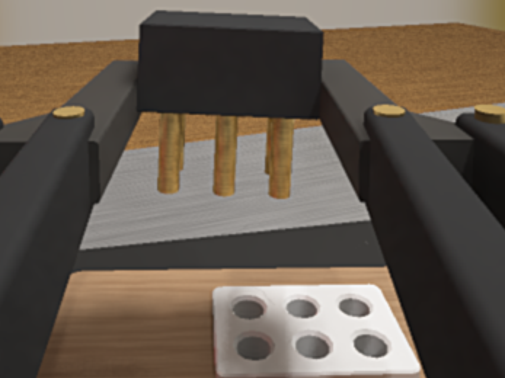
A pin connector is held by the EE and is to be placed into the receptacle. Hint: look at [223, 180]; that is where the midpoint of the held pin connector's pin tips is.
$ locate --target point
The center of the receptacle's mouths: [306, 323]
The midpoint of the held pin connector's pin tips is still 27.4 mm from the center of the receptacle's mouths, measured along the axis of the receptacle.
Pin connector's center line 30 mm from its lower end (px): [229, 49]
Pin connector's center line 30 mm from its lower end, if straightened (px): [225, 50]
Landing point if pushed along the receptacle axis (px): [221, 294]
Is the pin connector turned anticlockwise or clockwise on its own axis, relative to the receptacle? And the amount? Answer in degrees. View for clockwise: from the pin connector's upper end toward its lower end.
Clockwise, 3 degrees
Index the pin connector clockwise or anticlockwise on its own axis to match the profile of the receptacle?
Anticlockwise
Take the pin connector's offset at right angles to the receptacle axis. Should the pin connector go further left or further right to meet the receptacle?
right
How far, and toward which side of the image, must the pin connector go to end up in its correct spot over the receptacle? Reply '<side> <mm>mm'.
right 18.9mm
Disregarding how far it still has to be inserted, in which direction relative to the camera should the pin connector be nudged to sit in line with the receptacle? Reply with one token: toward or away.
toward
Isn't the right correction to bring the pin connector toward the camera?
Yes
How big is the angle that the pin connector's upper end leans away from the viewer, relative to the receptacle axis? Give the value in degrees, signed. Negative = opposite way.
1
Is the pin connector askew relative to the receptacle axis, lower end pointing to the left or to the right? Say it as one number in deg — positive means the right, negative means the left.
-2
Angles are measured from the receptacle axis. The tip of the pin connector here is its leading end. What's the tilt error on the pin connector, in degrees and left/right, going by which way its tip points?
2° left
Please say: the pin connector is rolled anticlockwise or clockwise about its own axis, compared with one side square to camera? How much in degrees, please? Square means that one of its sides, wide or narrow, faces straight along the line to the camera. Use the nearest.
Anticlockwise, 1 degree
